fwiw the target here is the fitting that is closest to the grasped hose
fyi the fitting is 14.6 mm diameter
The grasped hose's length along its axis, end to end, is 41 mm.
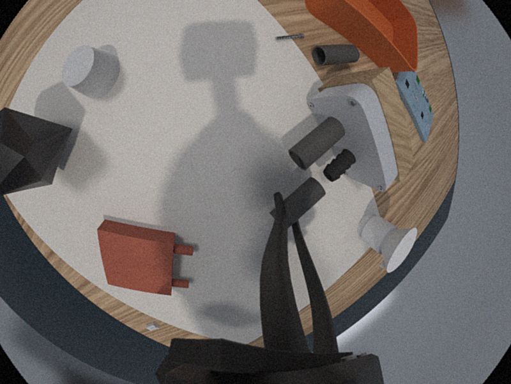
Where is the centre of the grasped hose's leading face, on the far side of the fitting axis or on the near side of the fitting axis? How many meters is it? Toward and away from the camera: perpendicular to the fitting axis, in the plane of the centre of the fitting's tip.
Unclear from this view: somewhere between 0.0030 m to the near side and 0.0070 m to the far side. I'd look again from closer, or from another side.
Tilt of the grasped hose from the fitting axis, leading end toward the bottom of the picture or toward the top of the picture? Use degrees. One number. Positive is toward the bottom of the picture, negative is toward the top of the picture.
0
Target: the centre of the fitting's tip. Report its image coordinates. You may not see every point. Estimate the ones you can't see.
(328, 176)
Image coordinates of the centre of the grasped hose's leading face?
(317, 185)
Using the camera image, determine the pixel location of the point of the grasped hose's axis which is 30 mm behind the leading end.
(288, 212)
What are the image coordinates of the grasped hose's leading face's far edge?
(315, 187)
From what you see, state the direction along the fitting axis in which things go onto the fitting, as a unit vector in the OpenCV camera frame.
[0.76, -0.65, 0.00]
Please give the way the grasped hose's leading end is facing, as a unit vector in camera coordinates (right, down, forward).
[0.76, -0.65, 0.01]
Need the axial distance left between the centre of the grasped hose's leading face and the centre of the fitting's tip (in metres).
0.0115 m
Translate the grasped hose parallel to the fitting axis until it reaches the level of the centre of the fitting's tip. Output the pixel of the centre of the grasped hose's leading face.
(328, 176)
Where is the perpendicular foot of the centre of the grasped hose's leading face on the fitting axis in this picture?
(317, 185)
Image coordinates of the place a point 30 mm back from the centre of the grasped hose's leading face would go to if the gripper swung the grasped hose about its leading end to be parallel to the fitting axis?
(288, 212)
